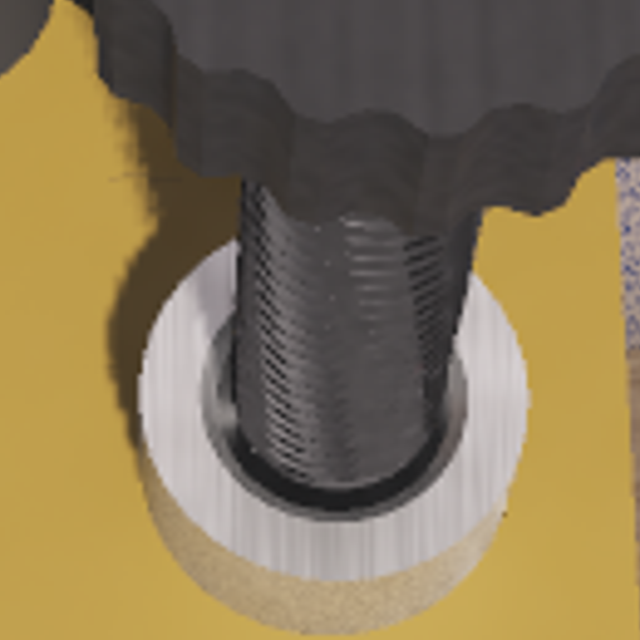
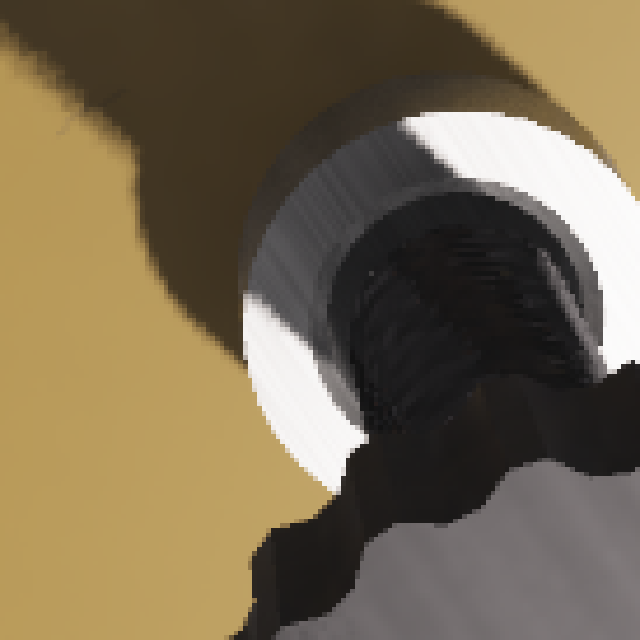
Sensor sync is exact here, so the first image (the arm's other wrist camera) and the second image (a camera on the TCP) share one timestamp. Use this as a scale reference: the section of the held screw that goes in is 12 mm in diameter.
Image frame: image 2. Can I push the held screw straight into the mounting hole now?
Yes. It's lined up and straight, so guide it straight in.
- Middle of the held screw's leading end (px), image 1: [335, 393]
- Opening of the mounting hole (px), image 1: [334, 394]
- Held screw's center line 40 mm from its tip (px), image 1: [377, 89]
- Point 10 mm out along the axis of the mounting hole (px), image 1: [343, 330]
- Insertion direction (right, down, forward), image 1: [0.00, 0.38, 0.92]
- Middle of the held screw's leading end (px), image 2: [463, 334]
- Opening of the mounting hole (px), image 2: [456, 322]
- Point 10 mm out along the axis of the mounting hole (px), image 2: [474, 375]
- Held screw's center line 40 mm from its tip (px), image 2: [549, 596]
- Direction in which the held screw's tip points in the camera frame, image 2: [0.00, -0.33, 0.94]
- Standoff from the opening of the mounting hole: 1.2 mm
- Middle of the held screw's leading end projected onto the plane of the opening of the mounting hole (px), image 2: [461, 328]
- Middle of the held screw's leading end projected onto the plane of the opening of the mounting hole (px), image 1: [334, 400]
